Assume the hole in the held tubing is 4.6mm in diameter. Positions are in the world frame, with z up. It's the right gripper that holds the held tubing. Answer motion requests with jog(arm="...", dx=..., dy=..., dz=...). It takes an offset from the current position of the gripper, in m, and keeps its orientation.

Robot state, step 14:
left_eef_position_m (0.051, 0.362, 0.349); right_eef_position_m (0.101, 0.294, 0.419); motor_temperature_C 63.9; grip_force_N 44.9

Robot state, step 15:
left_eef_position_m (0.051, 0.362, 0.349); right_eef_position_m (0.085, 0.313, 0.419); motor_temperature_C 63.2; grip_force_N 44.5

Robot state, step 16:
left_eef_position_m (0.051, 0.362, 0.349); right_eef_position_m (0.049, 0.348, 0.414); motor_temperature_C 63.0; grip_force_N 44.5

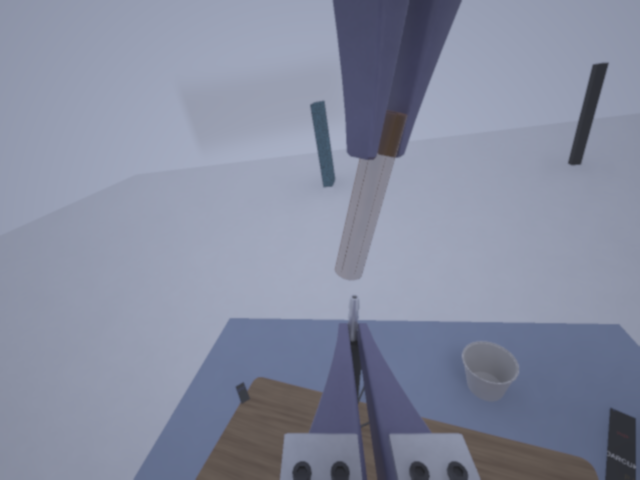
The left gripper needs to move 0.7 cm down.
jog(arm="left", dx=0.000, dy=0.000, dz=-0.007)
